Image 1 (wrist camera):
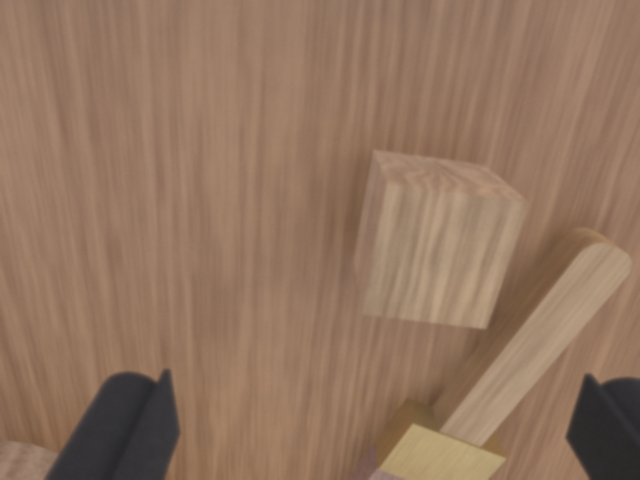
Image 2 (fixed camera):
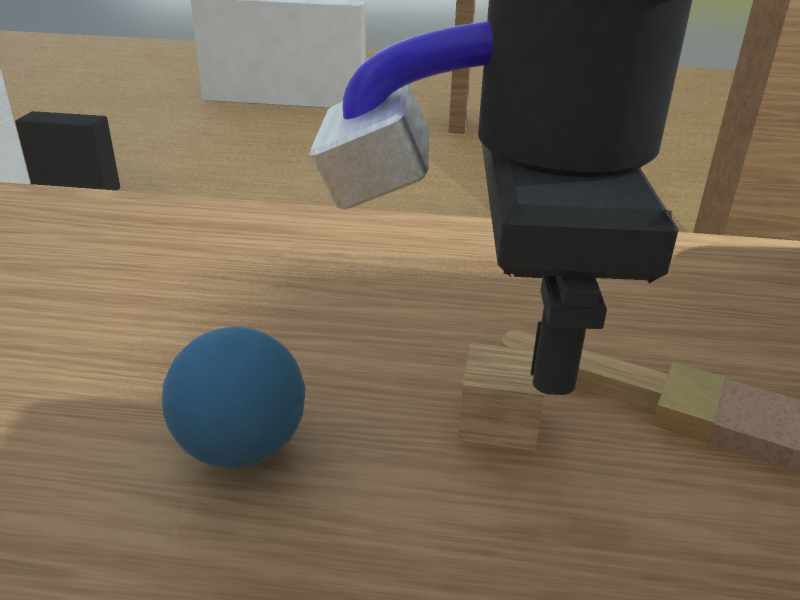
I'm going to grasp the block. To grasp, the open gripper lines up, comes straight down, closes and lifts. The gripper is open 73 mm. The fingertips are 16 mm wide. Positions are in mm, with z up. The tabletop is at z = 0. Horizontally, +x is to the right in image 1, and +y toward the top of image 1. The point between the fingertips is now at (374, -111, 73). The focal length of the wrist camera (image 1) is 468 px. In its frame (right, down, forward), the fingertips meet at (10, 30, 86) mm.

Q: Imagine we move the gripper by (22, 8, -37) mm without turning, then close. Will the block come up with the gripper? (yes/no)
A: no
